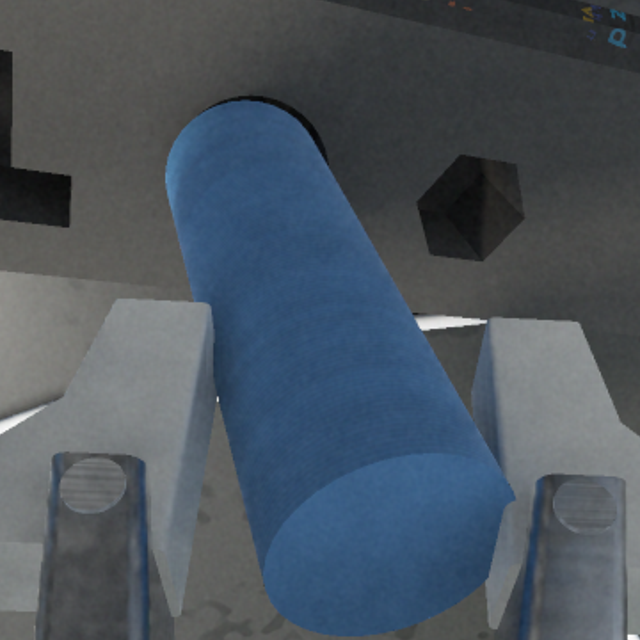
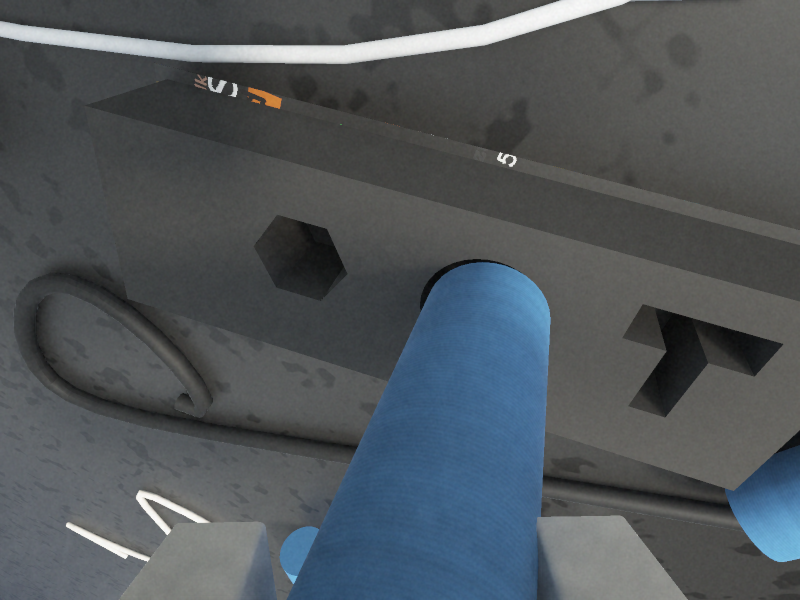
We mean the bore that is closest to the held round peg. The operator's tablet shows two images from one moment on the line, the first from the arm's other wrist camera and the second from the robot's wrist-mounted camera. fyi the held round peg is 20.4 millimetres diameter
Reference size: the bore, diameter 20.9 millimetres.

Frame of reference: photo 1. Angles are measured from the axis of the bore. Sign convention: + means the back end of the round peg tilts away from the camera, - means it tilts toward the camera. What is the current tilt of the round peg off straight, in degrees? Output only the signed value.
+4
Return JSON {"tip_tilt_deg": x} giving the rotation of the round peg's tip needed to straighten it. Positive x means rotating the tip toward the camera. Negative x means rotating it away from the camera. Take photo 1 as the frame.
{"tip_tilt_deg": -4}
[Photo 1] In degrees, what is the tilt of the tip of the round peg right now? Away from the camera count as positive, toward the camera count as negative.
-4°
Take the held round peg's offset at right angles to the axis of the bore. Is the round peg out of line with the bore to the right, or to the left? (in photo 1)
left
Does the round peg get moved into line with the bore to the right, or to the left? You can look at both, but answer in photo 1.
right
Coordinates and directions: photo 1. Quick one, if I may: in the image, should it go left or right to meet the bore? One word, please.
right
